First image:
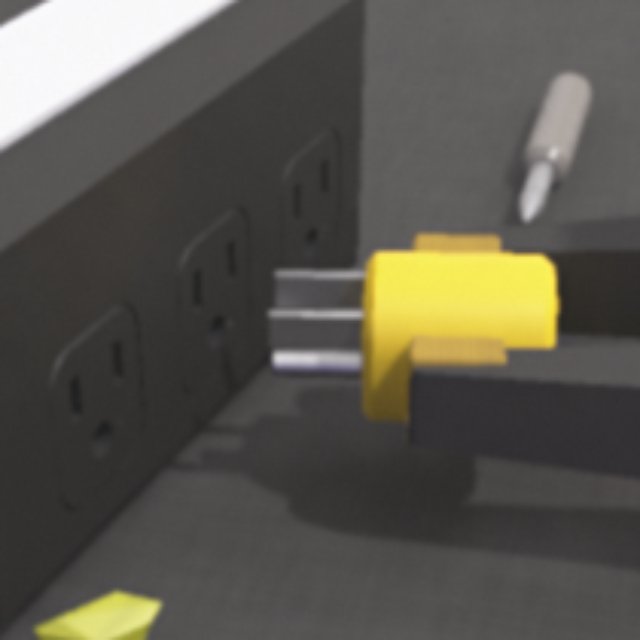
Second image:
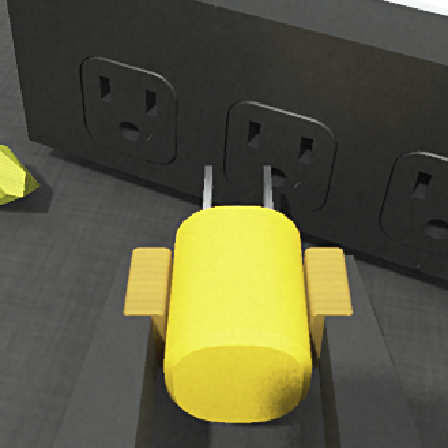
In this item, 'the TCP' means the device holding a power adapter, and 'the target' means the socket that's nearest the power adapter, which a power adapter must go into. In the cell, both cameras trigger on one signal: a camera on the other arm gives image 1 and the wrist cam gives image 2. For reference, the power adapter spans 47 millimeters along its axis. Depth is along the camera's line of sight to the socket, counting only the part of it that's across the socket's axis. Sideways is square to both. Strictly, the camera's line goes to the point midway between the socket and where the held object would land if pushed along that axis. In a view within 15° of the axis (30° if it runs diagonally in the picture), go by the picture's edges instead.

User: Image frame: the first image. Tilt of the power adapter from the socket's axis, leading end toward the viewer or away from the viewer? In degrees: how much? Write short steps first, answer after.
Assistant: If it were straight, the power adapter would be seen about 67° from end-on
It's seen about 85° from end-on
Its back end leans 85 - 67 = 18° away from the viewer, so its leading end points toward the viewer
=> Toward, 18°

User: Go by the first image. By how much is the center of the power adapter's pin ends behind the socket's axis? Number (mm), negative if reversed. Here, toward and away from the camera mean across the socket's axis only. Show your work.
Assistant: The first image: leading end at [271, 334], socket at [215, 302]
The second image: leading end at [237, 192], socket at [277, 159]
Let g be the gap along the axis, d the offset away from the first image's camera, and s the offset downward in the first image
s ≈ 3.3 mm
In the first image it looks 10.6 mm out along the axis: 0.9 g + 0.43 d = 10.6
In the second image it looks -4.2 mm across the axis (right is positive): 0.96 d - 0.27 s = -4.2
Solving: g = 13.4 mm, d = -3.4 mm
=> -3.4

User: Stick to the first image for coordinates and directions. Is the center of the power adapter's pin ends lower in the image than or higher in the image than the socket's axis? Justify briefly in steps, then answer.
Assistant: Leading end at [271, 334], socket at [215, 302]
Gap along the axis ≈ 13.3 mm
Pushed straight in, it lands at [203, 318]
Its miss has a component of 18.7 px toward the bottom of the picture
Scale that way ≈ 5.74 px/mm
Offset = 18.7 / 5.74 = 3.3 mm
=> Lower

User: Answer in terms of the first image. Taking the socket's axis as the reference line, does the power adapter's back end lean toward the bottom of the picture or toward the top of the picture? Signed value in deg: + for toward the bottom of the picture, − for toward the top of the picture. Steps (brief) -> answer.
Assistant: Leading end at [271, 334]
30 mm back along its center line: [445, 338]
If it were straight, that would be at [432, 372]
The difference has a component of 36.2 px toward the top of the picture
At about 6.01 px/mm, that's 36.2 / 6.01 = 6.0 mm
Its back end leans asin(6.0 / 30) = 12° that way, so its leading end points toward the bottom of the picture
=> -12
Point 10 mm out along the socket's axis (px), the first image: [266, 313]
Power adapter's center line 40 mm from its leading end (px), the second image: [237, 348]
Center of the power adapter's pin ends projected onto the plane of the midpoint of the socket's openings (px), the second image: [258, 156]
